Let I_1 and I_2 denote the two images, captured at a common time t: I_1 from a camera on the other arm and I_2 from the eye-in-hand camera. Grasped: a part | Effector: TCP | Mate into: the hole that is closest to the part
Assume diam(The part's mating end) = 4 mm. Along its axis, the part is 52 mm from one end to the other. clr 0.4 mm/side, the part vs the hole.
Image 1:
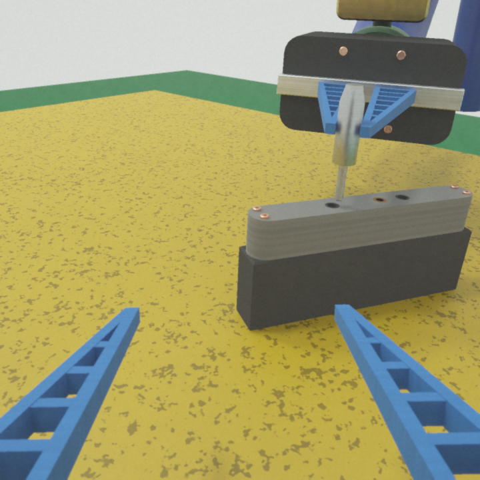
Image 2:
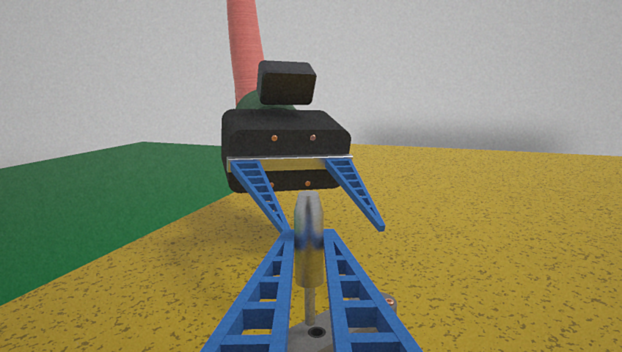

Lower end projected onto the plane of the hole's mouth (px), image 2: (310,331)
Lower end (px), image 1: (338,200)
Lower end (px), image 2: (310,323)
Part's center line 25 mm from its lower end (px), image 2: (309,263)
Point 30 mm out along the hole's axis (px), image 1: (340,142)
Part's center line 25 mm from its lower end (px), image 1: (345,147)
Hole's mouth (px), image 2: (316,332)
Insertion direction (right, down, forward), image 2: [0.01, 0.97, 0.23]

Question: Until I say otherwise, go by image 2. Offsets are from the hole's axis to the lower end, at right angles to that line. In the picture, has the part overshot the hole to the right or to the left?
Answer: It has overshot to the left.

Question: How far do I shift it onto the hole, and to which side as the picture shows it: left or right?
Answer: 2.5 mm to the right
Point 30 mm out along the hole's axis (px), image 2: (316,259)
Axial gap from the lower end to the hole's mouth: 0.33 cm
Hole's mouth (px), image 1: (332,205)
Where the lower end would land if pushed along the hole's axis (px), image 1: (337,206)

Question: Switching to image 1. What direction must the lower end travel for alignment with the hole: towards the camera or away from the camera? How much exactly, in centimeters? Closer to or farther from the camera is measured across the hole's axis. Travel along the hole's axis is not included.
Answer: 0.07 cm away
